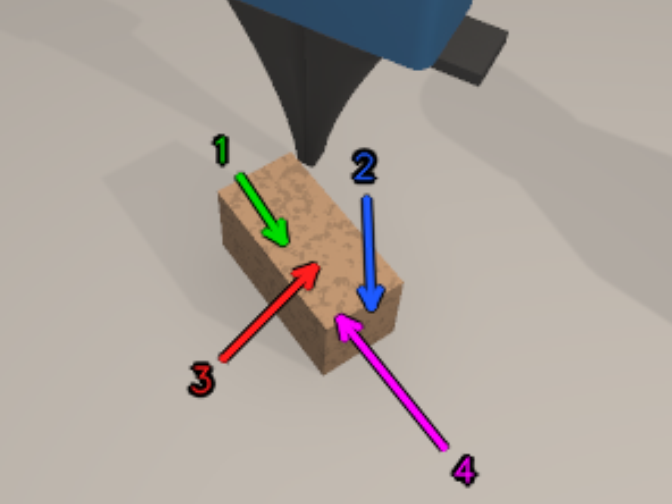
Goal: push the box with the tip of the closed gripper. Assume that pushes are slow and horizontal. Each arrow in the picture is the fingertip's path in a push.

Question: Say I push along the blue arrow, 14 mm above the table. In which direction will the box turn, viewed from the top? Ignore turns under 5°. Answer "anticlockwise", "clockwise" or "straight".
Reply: clockwise
